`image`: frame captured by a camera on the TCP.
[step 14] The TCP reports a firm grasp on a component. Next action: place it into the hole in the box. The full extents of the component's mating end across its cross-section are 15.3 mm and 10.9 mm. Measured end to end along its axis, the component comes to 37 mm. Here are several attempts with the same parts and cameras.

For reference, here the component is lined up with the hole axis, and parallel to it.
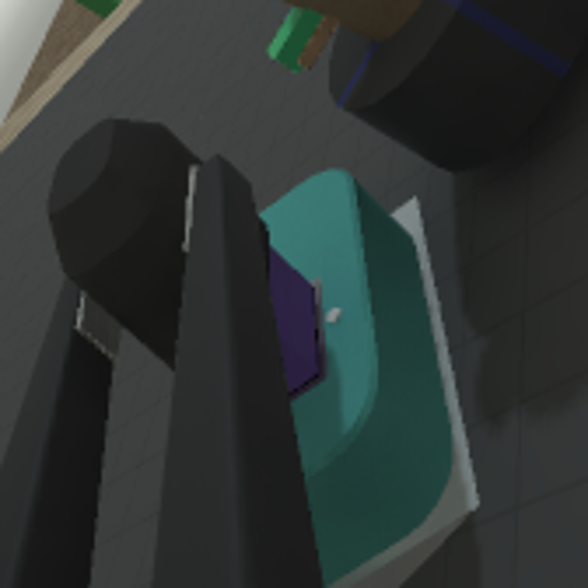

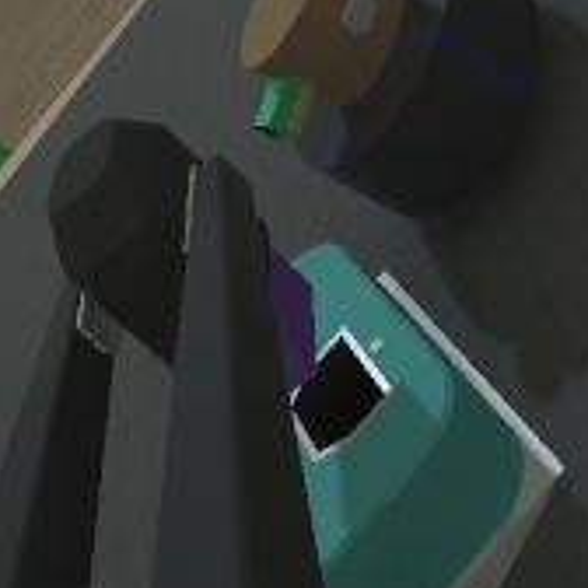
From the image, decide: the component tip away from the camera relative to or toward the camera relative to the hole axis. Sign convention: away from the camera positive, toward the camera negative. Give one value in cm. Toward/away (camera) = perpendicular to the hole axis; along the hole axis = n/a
-0.2

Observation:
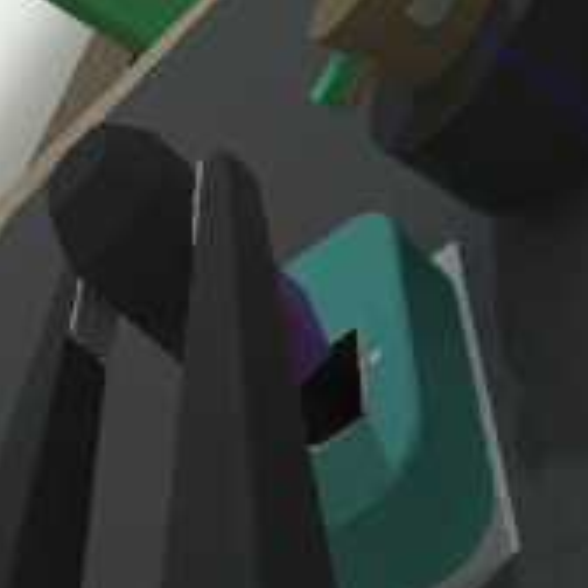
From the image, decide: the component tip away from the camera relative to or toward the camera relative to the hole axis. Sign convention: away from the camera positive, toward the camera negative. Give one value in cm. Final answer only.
-0.3

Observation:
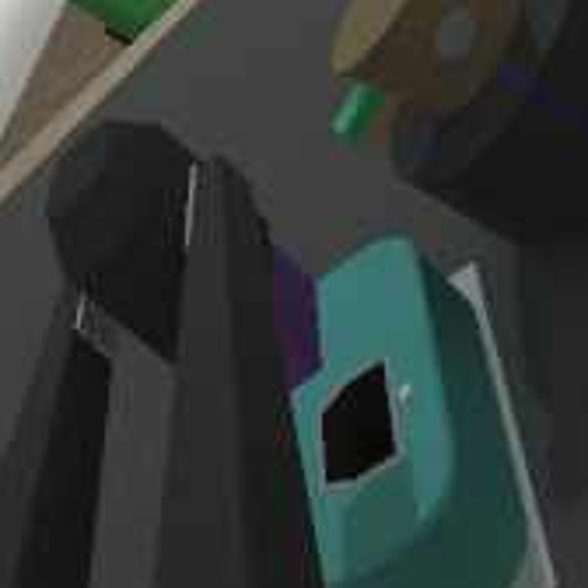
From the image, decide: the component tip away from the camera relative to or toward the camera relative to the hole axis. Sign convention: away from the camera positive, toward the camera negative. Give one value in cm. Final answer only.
-0.1

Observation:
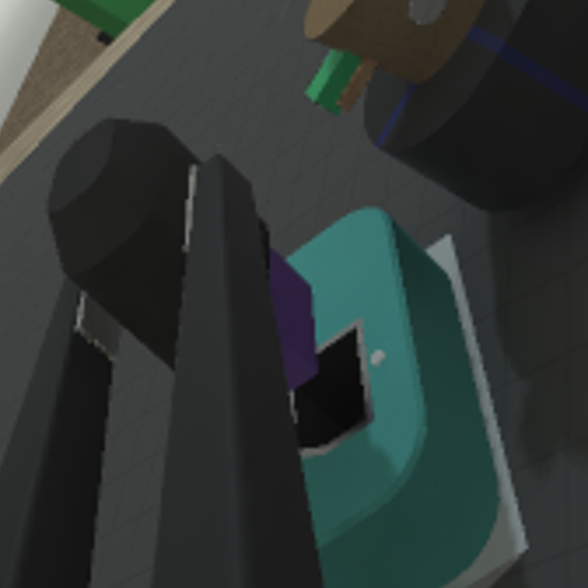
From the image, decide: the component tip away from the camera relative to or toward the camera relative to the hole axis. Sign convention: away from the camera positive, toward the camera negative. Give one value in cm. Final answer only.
0.0

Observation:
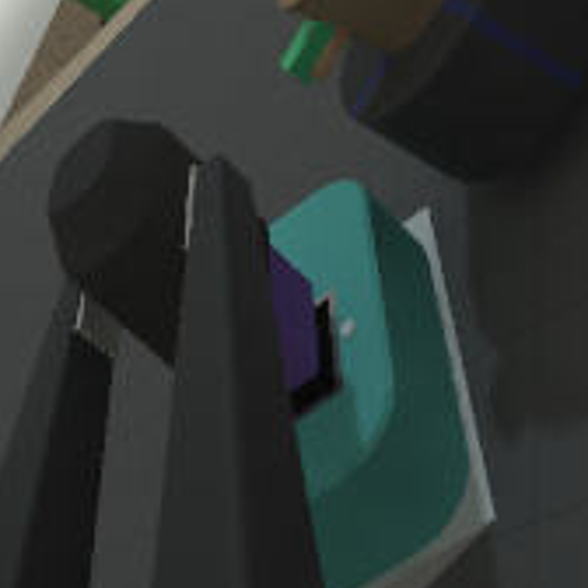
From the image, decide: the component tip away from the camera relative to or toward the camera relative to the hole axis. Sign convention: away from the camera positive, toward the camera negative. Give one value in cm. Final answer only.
0.0

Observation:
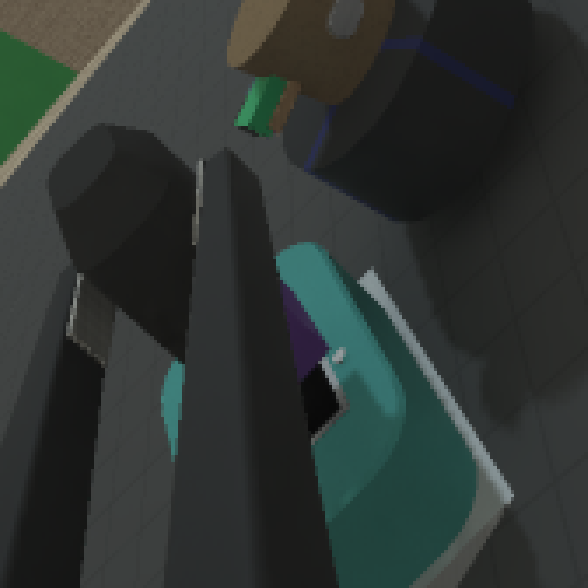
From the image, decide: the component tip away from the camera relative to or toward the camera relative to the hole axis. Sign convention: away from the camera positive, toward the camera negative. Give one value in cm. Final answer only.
-0.4

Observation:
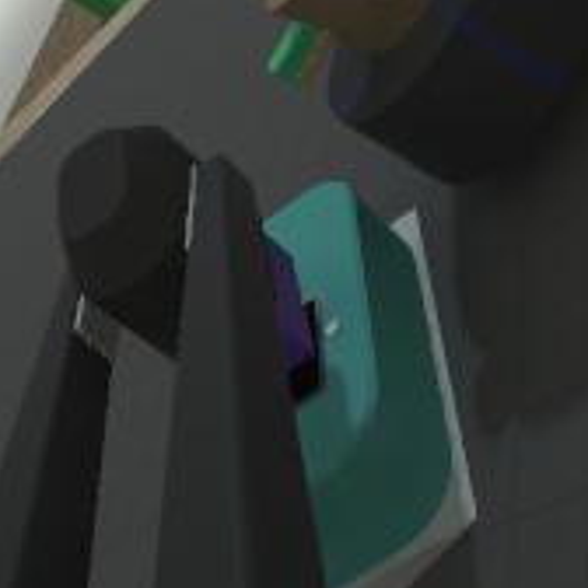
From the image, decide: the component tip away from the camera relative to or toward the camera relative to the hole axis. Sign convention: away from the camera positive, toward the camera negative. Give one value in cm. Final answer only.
+0.4
